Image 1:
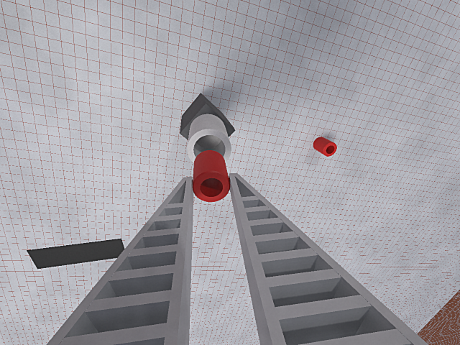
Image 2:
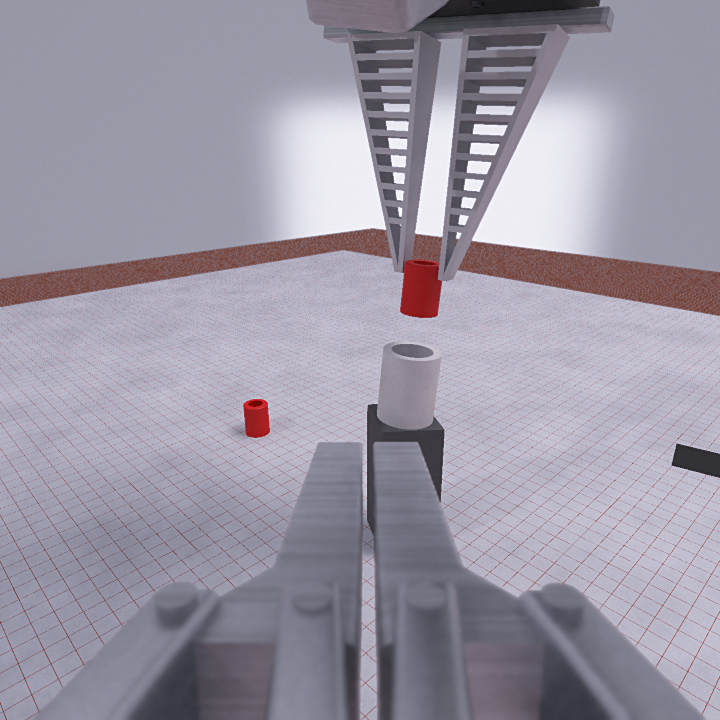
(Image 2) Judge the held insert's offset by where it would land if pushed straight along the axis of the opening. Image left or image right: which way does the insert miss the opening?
Image right
